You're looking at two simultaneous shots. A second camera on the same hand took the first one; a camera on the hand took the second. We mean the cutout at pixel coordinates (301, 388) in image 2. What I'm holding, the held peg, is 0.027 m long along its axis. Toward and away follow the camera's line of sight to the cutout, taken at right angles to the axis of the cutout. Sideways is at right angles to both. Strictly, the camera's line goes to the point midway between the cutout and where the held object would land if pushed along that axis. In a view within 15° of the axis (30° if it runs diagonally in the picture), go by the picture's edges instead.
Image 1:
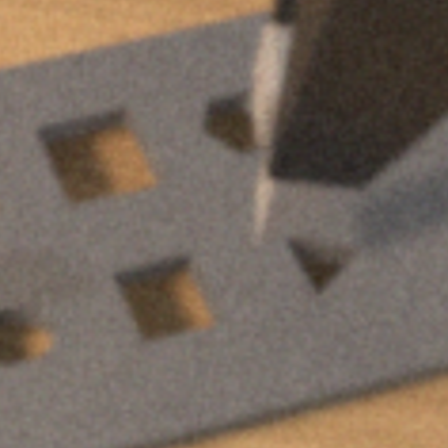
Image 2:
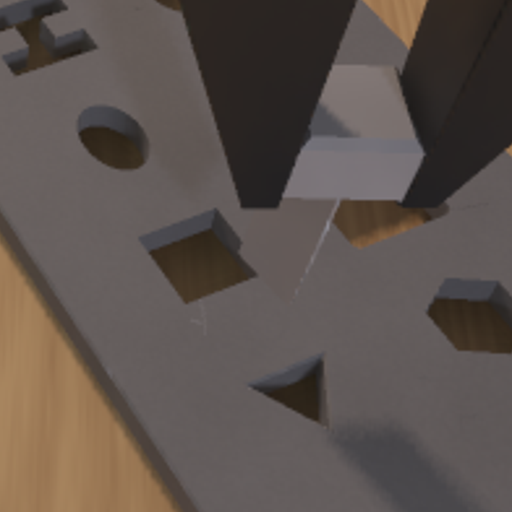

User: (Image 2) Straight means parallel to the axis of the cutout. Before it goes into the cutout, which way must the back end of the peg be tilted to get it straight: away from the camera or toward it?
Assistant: The back end must be tilted 3° toward the camera.

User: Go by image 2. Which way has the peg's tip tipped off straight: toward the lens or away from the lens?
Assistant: Toward the lens, by 3°.

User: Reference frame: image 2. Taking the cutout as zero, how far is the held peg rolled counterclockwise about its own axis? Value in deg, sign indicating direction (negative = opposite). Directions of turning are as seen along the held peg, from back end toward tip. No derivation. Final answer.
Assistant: -24

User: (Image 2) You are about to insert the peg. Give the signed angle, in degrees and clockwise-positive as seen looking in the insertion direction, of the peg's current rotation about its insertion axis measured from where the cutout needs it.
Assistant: +24°

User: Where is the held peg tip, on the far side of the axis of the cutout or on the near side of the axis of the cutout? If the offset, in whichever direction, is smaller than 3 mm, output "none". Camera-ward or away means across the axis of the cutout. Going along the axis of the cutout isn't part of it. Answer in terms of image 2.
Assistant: far side

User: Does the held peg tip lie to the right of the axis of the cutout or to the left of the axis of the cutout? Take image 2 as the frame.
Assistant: left

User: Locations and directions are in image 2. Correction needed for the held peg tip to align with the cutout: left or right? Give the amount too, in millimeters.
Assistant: right, 7.0 mm

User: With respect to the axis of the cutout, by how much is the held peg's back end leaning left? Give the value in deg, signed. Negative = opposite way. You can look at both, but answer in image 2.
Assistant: -2

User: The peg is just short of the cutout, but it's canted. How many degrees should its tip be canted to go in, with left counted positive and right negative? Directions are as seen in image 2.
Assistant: -2°
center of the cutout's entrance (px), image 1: [320, 258]
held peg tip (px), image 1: [276, 220]
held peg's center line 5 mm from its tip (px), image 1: [284, 194]
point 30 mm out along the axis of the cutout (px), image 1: [383, 111]
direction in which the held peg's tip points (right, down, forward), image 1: [0.02, 0.61, 0.79]
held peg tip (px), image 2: [281, 272]
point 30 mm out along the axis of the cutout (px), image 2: [367, 229]
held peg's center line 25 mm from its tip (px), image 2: [346, 118]
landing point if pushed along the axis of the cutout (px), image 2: [260, 330]
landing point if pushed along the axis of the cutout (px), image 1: [257, 272]

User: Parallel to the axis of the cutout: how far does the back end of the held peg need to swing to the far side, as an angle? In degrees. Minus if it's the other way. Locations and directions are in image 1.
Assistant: -3
